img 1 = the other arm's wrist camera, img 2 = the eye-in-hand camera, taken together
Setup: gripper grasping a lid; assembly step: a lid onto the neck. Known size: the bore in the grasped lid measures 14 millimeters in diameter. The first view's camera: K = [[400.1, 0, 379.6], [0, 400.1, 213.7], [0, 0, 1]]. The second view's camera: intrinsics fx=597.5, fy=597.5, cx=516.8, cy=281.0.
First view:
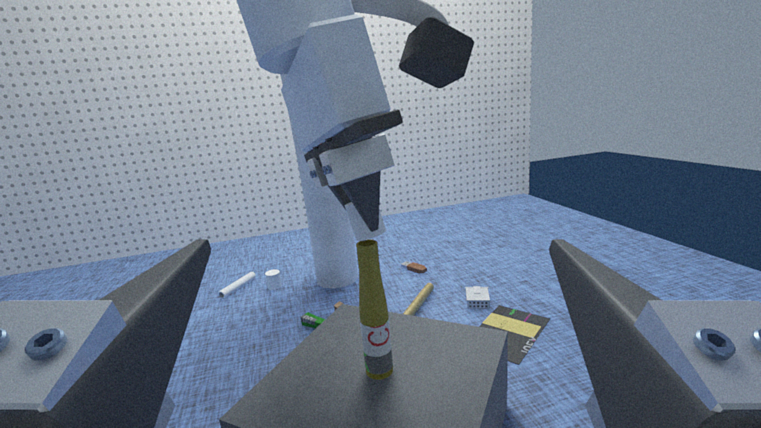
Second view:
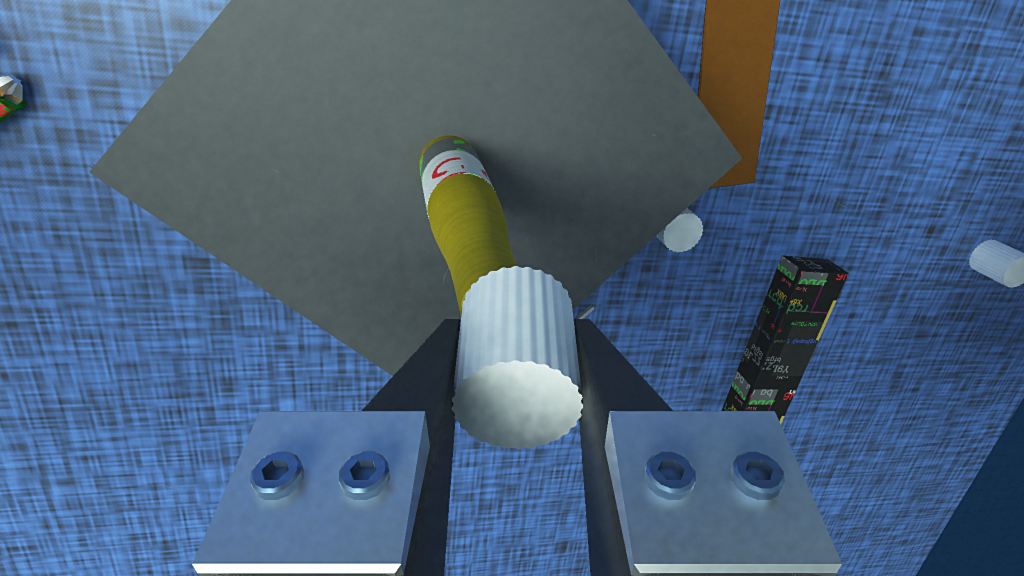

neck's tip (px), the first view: [366, 242]
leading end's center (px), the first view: [371, 235]
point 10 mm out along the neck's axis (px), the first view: [365, 226]
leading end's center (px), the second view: [517, 310]
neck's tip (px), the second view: [496, 309]
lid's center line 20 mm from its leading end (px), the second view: [517, 403]
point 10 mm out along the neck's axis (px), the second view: [507, 340]
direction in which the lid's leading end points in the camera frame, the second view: [0.00, -0.60, 0.80]
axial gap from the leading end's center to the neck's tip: 5.0 mm
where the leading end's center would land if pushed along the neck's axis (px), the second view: [511, 296]
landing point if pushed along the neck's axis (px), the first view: [372, 243]
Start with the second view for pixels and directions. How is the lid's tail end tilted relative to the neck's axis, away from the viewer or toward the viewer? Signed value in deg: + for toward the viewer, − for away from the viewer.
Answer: -6
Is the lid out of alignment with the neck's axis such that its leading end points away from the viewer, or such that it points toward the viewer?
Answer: toward
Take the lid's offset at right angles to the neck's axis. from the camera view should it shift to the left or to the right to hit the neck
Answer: to the left
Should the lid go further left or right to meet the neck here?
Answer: left
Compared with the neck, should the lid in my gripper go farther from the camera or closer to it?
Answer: It should go farther from the camera.
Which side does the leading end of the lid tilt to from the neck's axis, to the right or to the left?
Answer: right
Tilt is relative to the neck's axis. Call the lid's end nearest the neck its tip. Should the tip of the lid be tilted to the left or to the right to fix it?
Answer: The tip should be tilted to the left.
